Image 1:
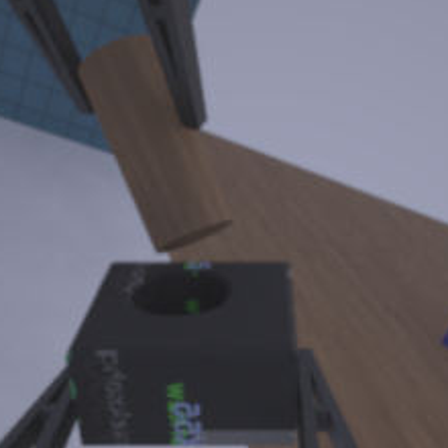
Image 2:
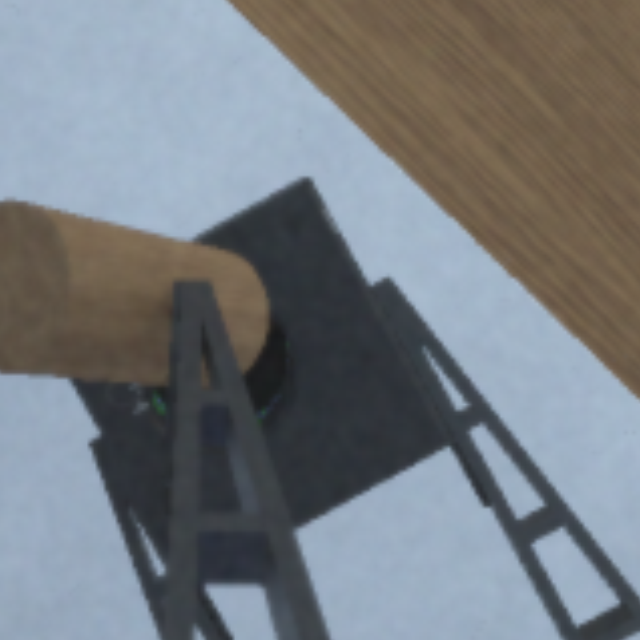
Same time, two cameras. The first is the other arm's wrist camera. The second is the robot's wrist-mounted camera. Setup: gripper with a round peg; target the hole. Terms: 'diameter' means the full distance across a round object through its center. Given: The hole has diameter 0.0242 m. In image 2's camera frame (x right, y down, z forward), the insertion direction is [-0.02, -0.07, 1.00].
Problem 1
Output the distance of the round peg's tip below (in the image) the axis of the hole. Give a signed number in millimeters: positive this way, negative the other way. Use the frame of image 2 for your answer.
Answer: -9.7
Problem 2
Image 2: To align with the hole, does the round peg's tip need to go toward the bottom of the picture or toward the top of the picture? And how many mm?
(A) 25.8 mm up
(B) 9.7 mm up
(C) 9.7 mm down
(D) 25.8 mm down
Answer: C
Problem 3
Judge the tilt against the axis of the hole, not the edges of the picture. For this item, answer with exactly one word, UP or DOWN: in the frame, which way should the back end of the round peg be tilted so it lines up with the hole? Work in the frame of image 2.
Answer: DOWN
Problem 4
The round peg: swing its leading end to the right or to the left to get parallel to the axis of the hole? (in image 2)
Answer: left
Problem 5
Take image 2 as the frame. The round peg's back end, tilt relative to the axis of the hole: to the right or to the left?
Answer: left
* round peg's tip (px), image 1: (194, 237)
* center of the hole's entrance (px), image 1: (180, 291)
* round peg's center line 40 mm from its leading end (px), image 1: (129, 82)
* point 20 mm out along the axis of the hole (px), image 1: (174, 211)
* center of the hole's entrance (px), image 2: (217, 372)
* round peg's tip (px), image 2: (207, 318)
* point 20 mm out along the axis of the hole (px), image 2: (219, 393)
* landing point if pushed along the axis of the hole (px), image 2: (207, 311)
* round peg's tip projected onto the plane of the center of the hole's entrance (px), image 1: (197, 275)
